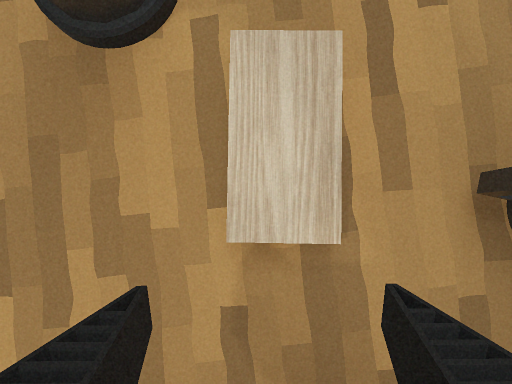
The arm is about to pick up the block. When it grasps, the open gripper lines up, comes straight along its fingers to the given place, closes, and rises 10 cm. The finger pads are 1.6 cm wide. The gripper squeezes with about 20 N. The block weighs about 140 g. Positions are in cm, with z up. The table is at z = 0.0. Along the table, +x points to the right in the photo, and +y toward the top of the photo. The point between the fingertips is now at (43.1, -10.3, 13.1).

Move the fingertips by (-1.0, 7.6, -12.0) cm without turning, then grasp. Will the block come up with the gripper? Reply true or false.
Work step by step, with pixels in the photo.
Open fingertips: (186, 132) and (309, 131)
Their height above the table: 1.1 cm
Way in: a finger hits the block at (313, 157).
Answer: false
